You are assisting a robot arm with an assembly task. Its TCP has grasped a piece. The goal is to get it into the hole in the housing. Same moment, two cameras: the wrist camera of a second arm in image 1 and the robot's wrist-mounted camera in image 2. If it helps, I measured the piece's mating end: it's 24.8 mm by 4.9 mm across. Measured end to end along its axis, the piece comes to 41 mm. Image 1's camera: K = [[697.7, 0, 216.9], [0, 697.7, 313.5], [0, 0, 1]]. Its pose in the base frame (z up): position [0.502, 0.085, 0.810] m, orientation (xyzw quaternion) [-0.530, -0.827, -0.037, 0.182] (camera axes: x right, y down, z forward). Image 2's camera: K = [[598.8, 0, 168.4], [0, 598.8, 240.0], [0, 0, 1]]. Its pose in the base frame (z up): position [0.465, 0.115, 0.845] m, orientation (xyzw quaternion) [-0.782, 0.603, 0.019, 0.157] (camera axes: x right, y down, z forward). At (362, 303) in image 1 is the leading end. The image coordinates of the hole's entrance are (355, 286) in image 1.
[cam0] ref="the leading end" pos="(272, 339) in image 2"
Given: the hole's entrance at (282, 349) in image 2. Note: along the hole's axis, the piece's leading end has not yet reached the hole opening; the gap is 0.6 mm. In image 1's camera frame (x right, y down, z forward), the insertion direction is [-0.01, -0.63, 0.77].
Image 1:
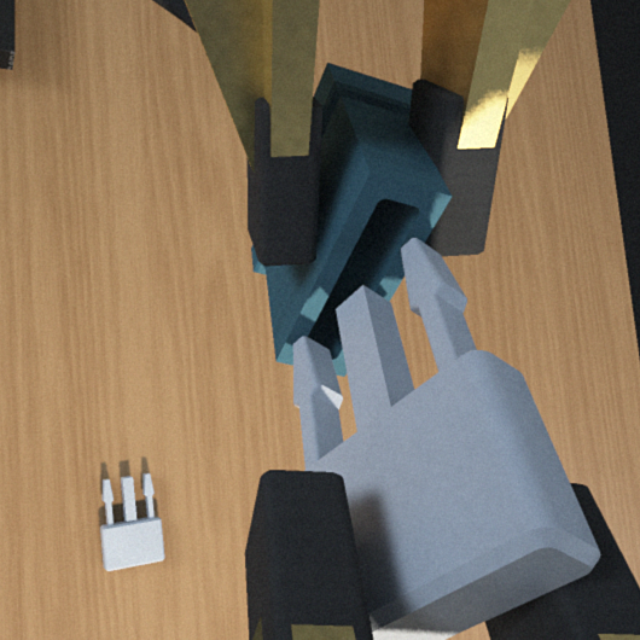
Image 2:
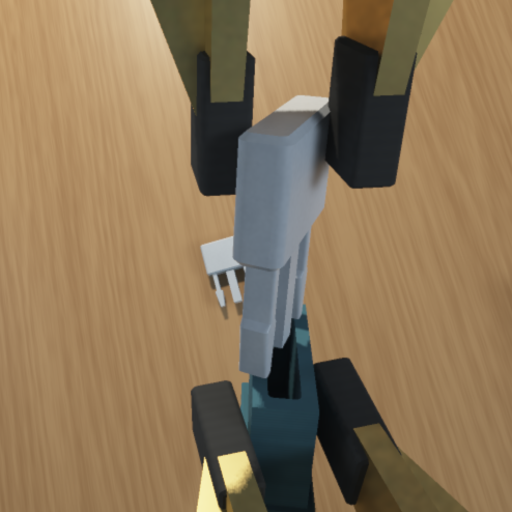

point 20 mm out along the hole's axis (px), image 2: (290, 250)
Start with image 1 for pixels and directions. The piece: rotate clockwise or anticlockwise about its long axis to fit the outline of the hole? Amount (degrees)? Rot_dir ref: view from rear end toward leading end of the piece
18.8° anticlockwise
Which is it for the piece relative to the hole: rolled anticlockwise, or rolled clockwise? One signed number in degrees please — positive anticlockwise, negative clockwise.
-18.8
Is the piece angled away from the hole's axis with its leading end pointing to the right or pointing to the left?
right
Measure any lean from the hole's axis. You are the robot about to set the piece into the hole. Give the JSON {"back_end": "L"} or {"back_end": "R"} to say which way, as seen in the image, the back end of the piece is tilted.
{"back_end": "L"}
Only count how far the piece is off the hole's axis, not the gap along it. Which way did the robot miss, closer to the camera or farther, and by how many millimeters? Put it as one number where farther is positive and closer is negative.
+2 mm
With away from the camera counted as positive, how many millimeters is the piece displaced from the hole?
2 mm
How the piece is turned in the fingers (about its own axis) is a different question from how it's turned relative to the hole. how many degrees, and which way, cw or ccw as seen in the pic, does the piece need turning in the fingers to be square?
31.0° ccw
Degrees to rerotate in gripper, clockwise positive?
-31.0°
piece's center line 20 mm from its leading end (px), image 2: (281, 239)
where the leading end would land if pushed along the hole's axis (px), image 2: (272, 342)
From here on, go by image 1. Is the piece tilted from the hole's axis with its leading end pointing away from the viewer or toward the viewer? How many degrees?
1.3° toward
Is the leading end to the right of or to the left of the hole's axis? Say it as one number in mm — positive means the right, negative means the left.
0
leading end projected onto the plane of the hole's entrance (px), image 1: (362, 300)
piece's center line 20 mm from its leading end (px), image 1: (390, 426)
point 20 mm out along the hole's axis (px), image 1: (388, 402)
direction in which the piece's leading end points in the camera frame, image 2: [0.00, 0.90, 0.43]
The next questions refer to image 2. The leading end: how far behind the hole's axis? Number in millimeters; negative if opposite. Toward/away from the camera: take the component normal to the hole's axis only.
+2
